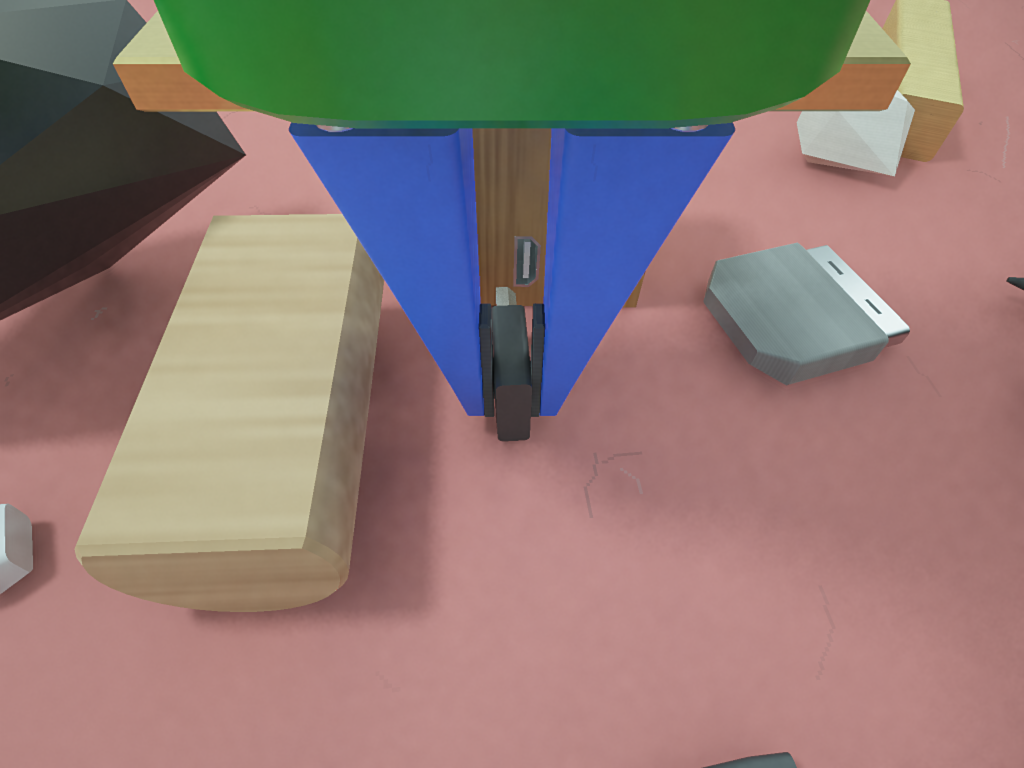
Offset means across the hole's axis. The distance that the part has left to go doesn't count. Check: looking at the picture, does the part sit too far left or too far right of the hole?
Too far left
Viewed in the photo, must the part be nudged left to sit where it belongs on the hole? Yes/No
No
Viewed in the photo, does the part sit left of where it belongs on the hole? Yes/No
Yes
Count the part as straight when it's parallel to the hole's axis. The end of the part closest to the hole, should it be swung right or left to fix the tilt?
It should be swung right.
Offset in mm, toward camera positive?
-4.7 mm
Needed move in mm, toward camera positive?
4.7 mm
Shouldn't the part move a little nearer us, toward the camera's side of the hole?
Yes
